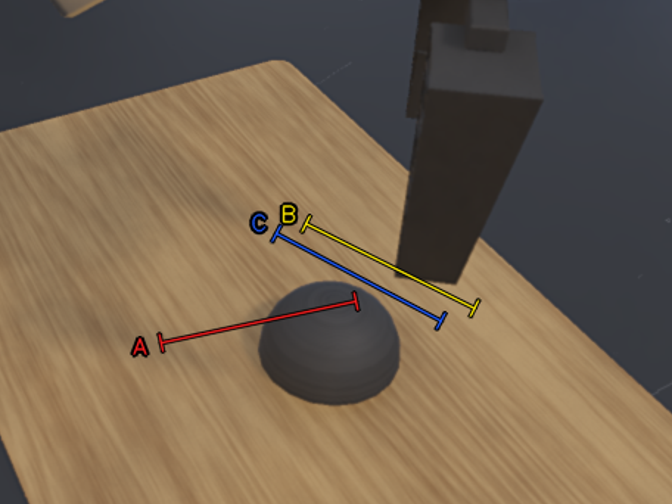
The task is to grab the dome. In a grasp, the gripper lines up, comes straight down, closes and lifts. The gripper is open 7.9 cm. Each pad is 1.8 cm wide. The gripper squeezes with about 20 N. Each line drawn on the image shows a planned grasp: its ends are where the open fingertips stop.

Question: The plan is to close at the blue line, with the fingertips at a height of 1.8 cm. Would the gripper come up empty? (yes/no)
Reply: yes
